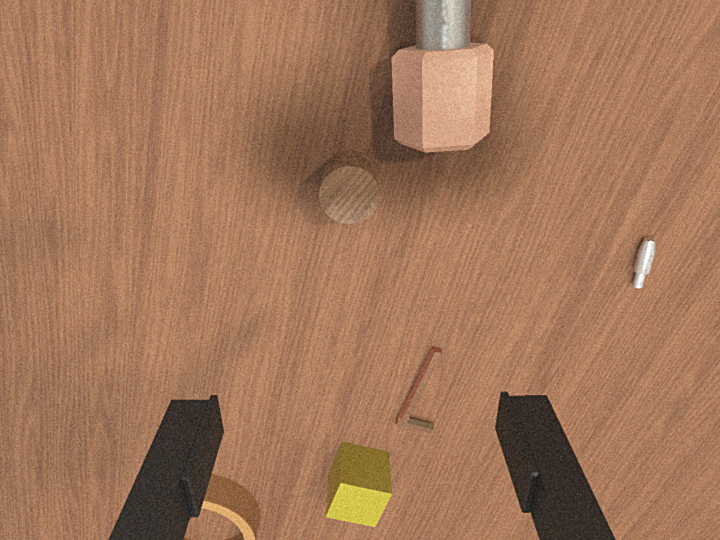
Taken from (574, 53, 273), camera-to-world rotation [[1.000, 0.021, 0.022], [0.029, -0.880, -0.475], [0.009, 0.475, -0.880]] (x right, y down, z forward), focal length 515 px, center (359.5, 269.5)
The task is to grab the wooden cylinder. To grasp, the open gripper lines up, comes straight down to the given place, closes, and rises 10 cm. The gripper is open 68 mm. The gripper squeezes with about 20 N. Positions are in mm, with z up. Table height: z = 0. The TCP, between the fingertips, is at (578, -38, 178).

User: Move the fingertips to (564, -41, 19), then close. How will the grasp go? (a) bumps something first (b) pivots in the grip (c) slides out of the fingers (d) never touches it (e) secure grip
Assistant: e
